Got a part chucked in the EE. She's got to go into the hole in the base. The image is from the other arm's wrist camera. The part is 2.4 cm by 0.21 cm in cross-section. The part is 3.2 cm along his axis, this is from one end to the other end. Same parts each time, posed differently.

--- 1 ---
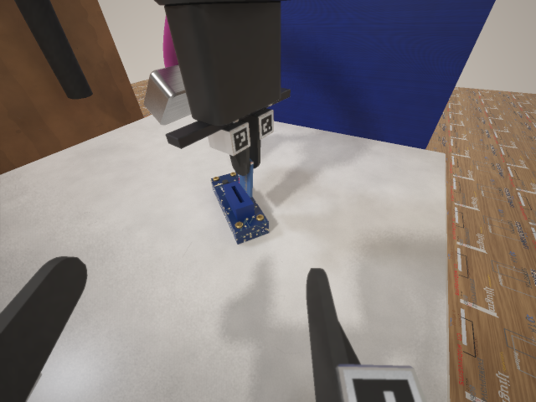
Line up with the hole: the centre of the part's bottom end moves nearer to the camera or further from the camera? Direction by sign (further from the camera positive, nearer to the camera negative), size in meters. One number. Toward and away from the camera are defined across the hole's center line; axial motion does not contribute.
0.0047
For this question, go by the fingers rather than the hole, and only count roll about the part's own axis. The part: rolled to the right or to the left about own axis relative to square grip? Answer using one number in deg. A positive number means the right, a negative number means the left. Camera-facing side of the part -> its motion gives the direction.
-25.7
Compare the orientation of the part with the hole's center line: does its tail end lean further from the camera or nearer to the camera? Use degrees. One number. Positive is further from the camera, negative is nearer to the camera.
3.4
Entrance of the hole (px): (237, 193)
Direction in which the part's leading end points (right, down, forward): [-0.06, 0.80, 0.59]

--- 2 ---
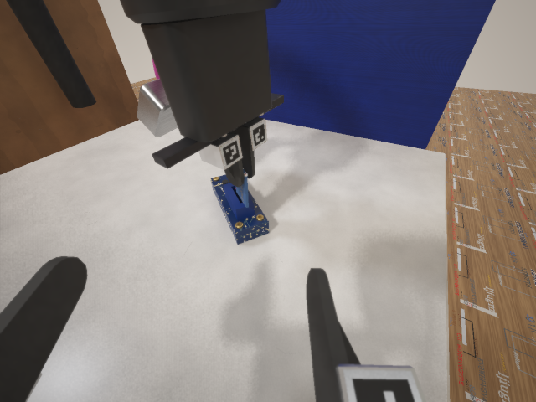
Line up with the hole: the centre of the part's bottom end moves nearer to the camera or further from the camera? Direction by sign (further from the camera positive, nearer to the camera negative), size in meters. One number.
0.0114
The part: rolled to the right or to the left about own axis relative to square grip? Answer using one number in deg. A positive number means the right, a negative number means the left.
-26.4
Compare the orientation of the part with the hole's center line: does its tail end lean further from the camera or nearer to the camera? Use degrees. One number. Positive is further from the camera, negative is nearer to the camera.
0.7
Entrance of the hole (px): (237, 193)
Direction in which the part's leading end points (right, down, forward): [-0.02, 0.77, 0.64]

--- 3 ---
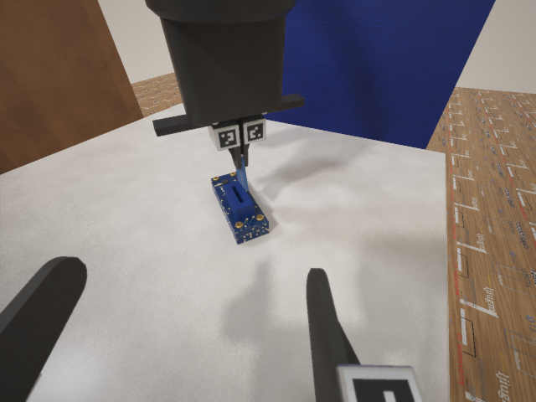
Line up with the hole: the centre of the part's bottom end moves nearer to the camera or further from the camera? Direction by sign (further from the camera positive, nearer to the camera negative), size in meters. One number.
-0.0049
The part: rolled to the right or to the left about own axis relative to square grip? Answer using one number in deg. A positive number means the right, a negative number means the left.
0.3
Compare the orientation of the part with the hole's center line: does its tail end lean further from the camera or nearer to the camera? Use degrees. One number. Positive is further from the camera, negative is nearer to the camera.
11.7
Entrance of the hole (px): (237, 193)
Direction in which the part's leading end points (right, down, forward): [0.10, 0.87, 0.49]

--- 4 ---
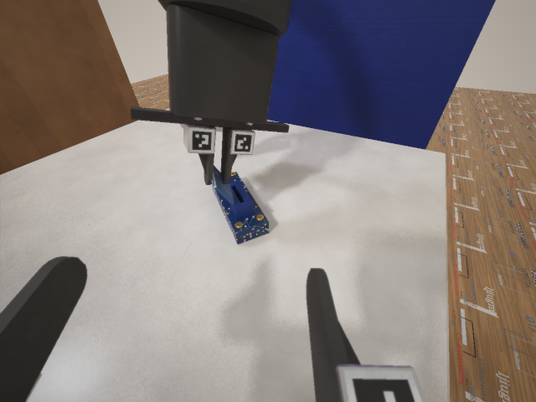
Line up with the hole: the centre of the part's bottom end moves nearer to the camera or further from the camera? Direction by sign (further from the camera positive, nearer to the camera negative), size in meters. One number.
0.0026
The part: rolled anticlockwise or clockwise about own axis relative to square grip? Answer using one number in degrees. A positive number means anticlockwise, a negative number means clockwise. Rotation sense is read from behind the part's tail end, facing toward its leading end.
-2.4
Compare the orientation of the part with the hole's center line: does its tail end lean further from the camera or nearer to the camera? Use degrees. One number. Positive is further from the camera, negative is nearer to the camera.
-18.7
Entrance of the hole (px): (237, 193)
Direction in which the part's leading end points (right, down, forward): [0.31, 0.42, 0.85]

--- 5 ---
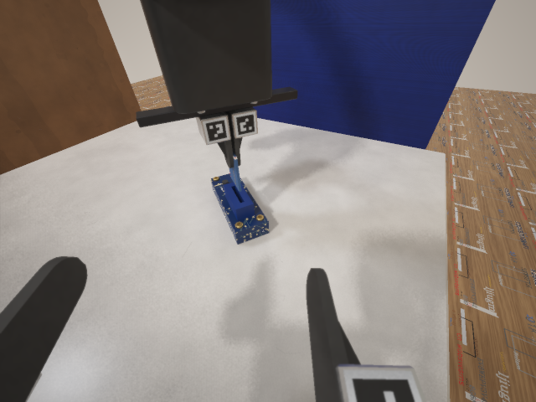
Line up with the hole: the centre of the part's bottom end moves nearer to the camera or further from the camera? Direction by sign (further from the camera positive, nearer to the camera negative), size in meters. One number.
0.0000
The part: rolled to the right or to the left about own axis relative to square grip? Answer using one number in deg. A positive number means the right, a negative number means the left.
0.0
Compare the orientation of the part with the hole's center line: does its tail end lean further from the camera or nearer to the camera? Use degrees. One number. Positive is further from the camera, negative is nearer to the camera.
0.0
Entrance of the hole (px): (237, 193)
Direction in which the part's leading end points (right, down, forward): [0.03, 0.76, 0.65]
